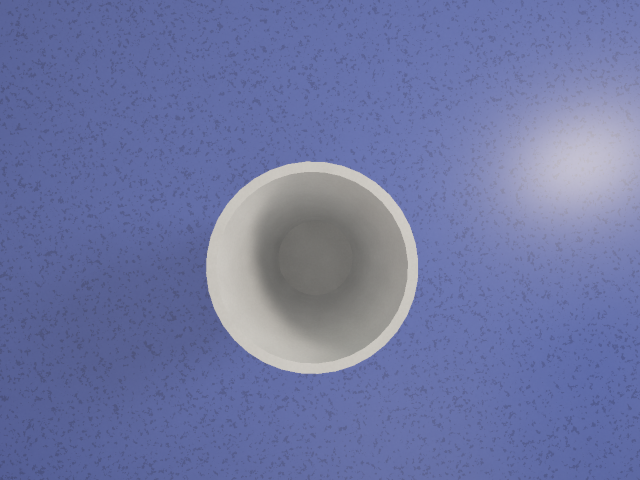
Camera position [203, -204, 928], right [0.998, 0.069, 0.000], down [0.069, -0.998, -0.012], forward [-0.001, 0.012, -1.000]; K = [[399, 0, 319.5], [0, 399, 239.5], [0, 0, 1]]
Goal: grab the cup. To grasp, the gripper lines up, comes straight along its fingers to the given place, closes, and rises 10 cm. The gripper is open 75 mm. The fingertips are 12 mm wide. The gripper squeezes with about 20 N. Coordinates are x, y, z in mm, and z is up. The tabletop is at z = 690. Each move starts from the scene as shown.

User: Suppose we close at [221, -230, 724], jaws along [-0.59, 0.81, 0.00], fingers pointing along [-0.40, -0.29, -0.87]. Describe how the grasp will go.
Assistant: A finger hits the cup on the way in.

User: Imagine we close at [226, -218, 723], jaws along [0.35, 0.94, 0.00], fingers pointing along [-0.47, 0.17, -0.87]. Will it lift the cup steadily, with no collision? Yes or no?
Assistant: No

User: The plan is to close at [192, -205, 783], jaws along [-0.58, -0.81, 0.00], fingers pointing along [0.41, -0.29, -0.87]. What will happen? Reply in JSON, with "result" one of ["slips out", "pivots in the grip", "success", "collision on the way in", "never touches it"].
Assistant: {"result": "success"}

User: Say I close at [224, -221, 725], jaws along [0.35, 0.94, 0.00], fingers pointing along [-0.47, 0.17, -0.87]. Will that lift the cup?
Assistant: No

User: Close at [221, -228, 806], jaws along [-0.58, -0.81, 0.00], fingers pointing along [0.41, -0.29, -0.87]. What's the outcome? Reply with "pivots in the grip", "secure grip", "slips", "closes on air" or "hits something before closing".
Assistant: closes on air

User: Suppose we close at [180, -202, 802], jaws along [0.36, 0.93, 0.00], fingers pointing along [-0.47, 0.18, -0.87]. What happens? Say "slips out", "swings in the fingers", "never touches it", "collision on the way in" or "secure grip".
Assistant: never touches it

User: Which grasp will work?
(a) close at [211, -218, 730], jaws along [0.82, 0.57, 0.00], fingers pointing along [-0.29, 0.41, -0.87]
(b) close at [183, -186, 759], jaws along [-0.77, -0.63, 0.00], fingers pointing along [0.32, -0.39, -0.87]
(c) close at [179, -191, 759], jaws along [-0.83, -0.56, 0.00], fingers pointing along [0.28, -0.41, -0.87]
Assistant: (a)

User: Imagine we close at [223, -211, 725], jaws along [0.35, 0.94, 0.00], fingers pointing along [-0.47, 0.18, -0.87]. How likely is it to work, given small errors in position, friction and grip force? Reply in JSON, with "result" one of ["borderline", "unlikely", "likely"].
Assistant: {"result": "borderline"}
